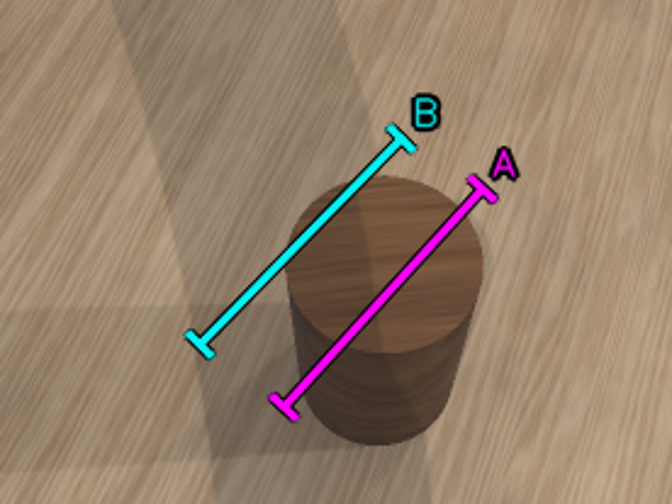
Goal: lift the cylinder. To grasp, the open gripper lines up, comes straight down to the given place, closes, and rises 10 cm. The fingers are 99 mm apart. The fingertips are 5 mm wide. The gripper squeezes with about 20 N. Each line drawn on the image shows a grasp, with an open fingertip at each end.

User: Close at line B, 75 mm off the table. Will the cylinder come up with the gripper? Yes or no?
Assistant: No
